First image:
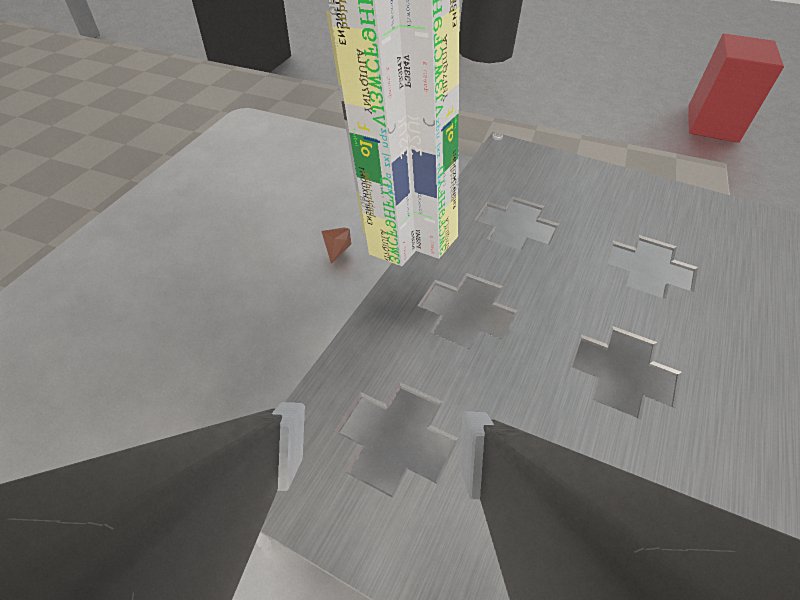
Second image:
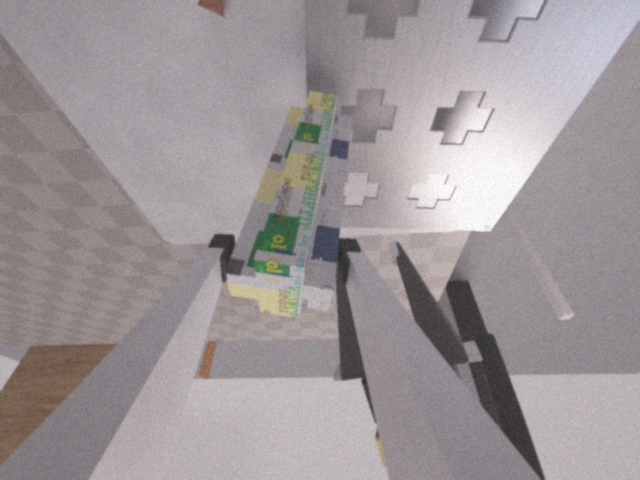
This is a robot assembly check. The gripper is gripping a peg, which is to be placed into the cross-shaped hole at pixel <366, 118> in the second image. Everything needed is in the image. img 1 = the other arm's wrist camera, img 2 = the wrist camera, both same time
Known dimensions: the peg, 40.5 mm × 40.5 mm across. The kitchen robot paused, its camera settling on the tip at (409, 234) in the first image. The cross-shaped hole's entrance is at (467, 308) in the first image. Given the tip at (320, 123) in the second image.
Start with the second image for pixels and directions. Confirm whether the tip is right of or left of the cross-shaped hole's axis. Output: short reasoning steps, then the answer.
Tip at (320, 123), cross-shaped hole at (366, 118)
Gap along the axis ≈ 24.5 mm
Pushed straight in, it lands at (320, 106)
Its miss has a component of 45.2 px left
Scale that way ≈ 1.35 px/mm
Offset = 45.2 / 1.35 = 33.5 mm
=> Left

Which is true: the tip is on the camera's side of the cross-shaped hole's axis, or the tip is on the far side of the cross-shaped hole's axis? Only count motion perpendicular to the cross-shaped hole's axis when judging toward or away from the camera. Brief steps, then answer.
The second image: tip at (320, 123), cross-shaped hole at (366, 118)
The first image: tip at (409, 234), cross-shaped hole at (467, 308)
Let g be the gap along the axis, d the offset away from the second image's camera, and s the offset to the right in the second image
s ≈ -33.4 mm
In the second image it looks -4.8 mm out along the axis: 0.47 g + 0.87 d + 0.13 s = -4.8
In the first image it looks 28.5 mm out along the axis: 0.67 g - 0.74 d - 0.06 s = 28.5
Solving: g = 24.4 mm, d = -13.7 mm
=> Camera's side

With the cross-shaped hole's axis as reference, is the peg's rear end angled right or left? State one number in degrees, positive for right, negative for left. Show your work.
Tip at (320, 123)
50 mm back along its center line: (309, 167)
If it were straight, that would be at (319, 167)
The difference has a component of 9.4 px left
At about 1.75 px/mm, that's 9.4 / 1.75 = 5.4 mm
Its rear end leans asin(5.4 / 50) = 6° that way, so its tip points right
=> -6

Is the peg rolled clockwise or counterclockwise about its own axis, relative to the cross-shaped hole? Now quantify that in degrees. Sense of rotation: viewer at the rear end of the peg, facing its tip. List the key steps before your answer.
Across its tip, its midline runs from (290, 118) to (349, 128)
Matched to the cross-shaped hole, that would run from (290, 121) to (349, 125)
So it's rolled about 5° clockwise
=> Clockwise, 5°

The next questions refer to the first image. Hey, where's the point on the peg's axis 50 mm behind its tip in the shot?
(401, 131)

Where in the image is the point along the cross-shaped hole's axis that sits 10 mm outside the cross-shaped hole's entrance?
(470, 293)

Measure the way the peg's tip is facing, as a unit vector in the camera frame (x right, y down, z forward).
[0.08, 0.70, 0.71]

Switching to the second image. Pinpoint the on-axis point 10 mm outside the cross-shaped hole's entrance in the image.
(368, 124)

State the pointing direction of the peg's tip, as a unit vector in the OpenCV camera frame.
[0.12, -0.76, 0.64]

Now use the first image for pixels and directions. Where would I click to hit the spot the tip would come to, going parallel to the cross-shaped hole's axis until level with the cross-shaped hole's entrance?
(408, 272)
